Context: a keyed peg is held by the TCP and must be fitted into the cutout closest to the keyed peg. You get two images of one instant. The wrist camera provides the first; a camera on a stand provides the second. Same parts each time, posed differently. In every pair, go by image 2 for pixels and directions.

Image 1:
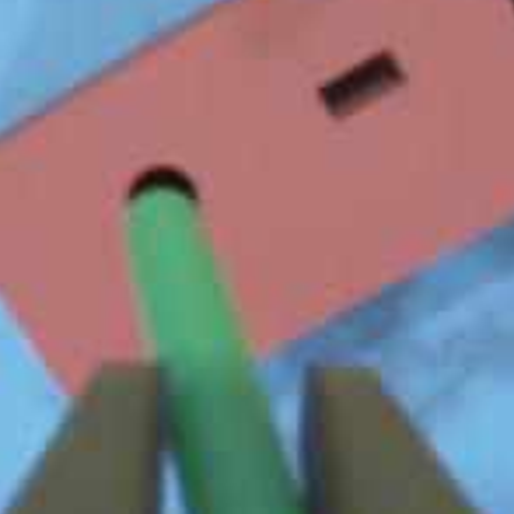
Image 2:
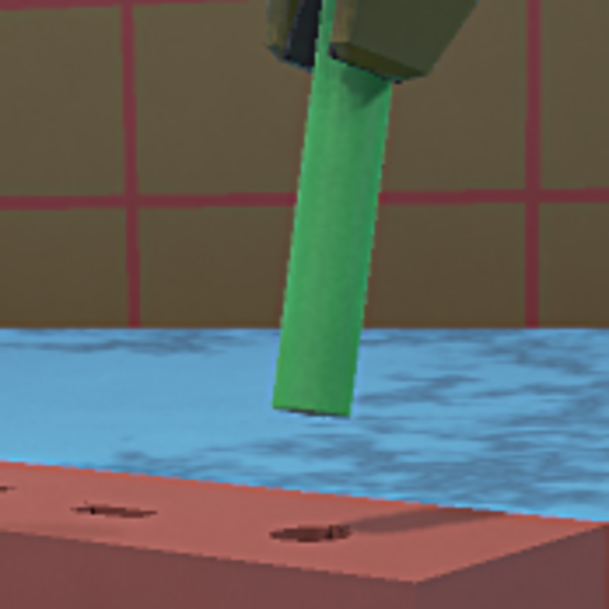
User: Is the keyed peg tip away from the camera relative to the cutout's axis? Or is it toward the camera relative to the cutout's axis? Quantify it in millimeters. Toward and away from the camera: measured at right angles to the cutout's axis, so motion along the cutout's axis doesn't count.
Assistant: 0 mm

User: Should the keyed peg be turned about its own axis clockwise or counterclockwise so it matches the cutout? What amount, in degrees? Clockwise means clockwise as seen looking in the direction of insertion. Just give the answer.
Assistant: clockwise, 31°

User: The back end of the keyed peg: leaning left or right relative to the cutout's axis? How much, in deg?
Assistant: right, 8°
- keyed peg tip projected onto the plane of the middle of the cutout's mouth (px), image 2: (312, 534)
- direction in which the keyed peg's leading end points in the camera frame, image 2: [-0.13, 0.99, -0.01]

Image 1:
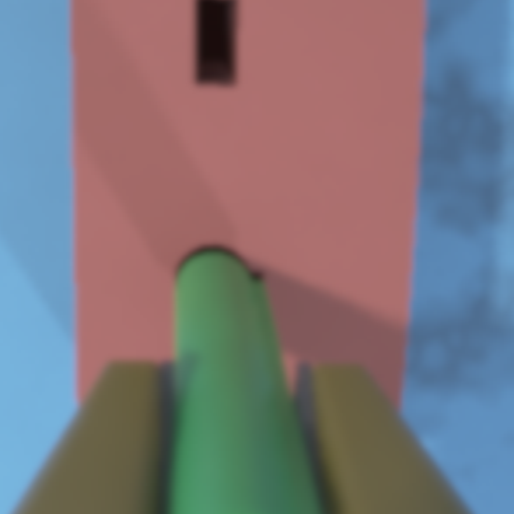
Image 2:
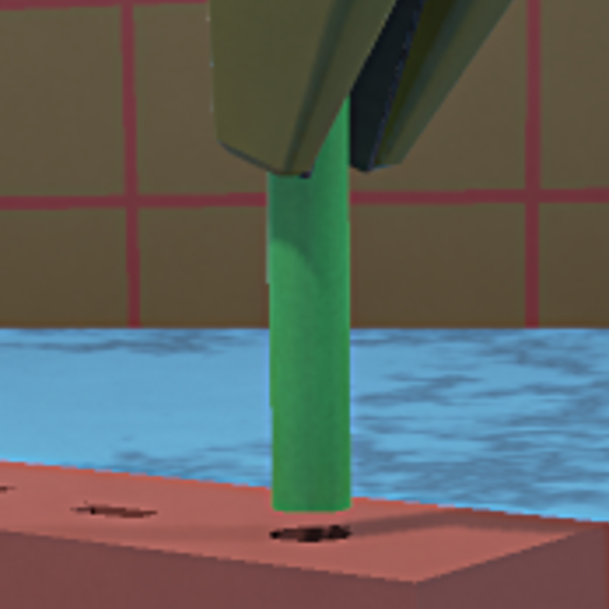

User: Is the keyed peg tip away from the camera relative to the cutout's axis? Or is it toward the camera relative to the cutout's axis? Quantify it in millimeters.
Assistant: 0 mm

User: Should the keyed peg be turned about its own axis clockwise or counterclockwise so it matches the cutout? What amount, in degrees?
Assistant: 0°

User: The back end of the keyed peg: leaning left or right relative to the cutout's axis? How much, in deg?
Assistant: 0°
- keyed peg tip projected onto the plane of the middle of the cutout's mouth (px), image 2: (311, 534)
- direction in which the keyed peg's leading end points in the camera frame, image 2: [0.03, 0.98, 0.18]

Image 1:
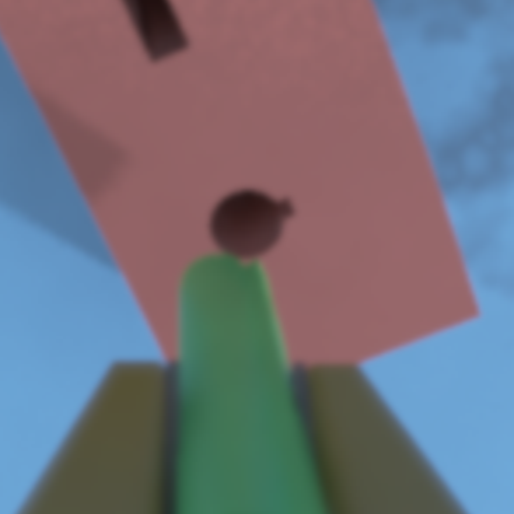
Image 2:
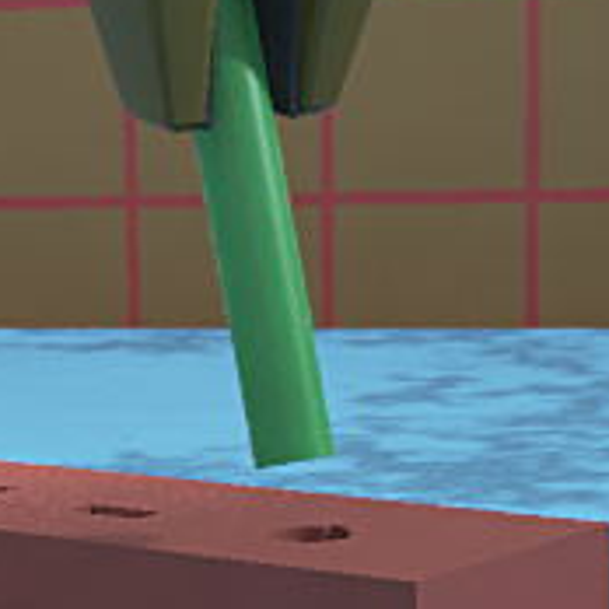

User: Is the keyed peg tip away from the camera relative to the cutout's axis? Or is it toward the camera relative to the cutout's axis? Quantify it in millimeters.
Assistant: toward, 5 mm

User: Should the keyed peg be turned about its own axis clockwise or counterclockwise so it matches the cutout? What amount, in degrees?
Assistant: clockwise, 5°

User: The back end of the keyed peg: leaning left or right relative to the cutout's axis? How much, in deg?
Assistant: left, 10°
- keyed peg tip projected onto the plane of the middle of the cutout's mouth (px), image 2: (296, 544)
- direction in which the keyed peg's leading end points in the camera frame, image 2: [0.18, 0.98, 0.04]

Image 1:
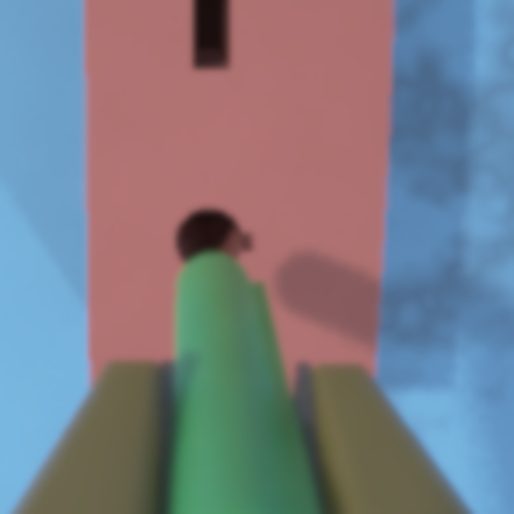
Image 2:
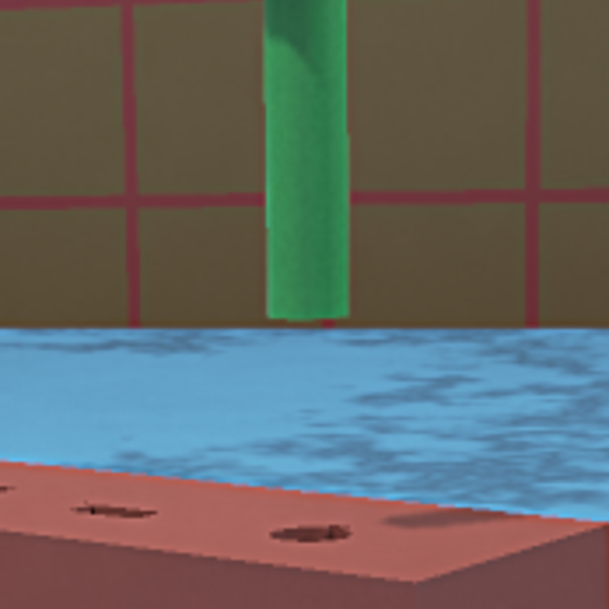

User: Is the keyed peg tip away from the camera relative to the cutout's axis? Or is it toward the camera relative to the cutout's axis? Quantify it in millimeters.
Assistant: 0 mm

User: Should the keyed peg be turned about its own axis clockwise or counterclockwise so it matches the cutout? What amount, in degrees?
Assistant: 0°

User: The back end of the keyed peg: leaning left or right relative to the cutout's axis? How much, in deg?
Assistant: 0°
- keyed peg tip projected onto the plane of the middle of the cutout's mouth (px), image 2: (310, 534)
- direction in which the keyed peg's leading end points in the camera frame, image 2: [0.03, 0.98, 0.18]
